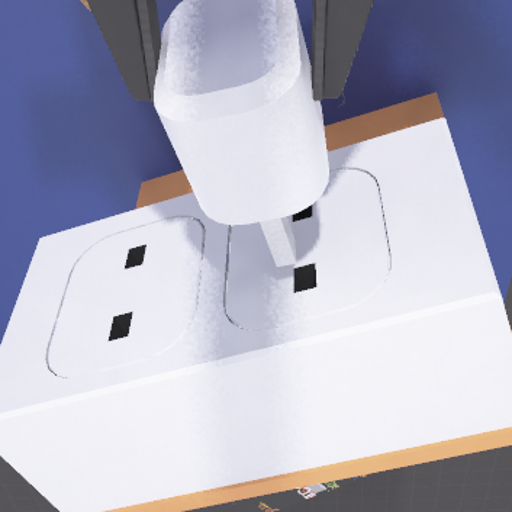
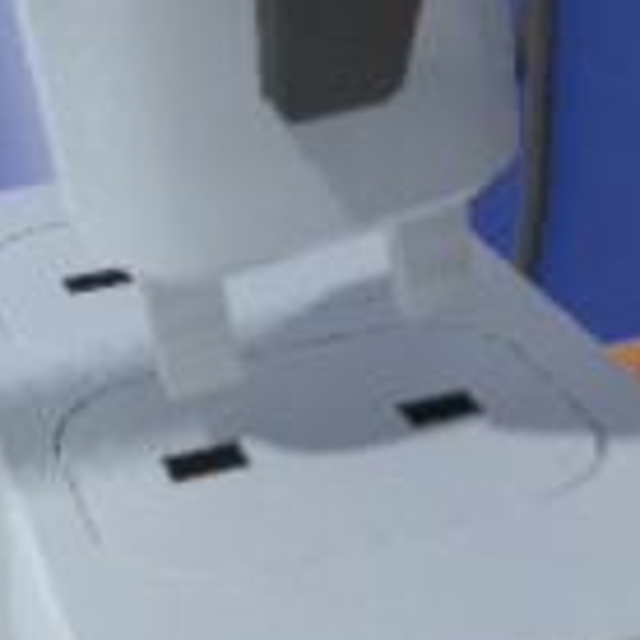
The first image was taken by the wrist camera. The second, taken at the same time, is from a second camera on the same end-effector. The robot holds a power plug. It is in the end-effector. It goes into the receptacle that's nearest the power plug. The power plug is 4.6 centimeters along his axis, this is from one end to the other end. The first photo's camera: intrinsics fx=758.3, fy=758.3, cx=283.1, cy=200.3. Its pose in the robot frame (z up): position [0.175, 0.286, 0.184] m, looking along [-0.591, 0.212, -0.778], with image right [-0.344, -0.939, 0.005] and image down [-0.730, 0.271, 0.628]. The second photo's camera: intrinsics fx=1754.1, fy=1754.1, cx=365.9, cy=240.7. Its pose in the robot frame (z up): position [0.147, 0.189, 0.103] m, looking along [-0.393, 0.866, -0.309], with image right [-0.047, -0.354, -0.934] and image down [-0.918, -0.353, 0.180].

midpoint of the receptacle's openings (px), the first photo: (303, 241)
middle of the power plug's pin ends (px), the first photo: (284, 214)
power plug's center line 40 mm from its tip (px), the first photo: (231, 62)
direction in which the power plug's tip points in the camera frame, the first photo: [0.23, 0.67, 0.70]
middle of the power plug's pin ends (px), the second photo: (321, 344)
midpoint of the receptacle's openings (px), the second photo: (325, 434)
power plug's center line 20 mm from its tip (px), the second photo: (288, 145)
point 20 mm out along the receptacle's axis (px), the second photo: (312, 226)
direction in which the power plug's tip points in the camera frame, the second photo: [0.12, 0.84, 0.53]
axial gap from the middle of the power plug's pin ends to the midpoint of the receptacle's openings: 8 mm
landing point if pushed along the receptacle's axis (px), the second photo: (326, 425)
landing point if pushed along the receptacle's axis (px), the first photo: (297, 241)

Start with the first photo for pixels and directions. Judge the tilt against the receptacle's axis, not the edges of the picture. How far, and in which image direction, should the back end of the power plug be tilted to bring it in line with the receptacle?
5° to the left

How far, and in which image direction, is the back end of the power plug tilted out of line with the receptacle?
5° to the right

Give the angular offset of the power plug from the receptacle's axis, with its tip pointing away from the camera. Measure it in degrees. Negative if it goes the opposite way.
9

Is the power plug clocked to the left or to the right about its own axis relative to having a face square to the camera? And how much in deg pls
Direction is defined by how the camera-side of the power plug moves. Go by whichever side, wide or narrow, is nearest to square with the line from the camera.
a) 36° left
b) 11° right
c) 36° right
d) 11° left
d

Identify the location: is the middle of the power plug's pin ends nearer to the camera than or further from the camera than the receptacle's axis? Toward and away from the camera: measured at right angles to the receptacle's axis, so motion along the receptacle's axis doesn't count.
further

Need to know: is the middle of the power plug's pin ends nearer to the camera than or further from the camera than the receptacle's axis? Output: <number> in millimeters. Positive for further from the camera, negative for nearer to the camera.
1

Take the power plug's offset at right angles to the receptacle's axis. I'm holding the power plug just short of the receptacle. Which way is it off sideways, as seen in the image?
Left.

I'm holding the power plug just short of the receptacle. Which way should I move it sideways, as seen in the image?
Right.
